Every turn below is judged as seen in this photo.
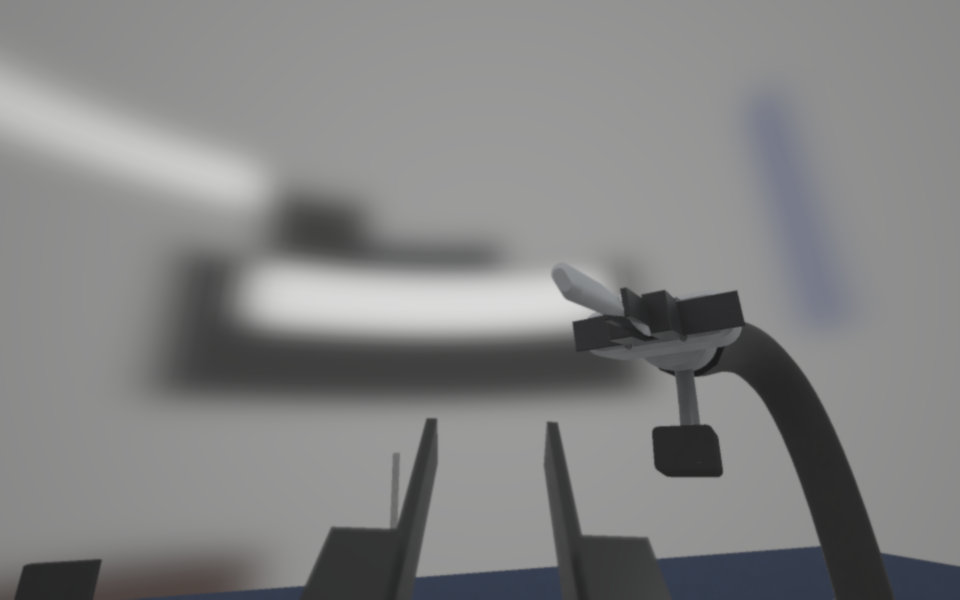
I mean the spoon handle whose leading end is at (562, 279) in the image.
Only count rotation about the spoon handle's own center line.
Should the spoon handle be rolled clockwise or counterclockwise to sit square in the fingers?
clockwise

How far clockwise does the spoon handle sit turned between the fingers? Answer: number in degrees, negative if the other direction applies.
-23
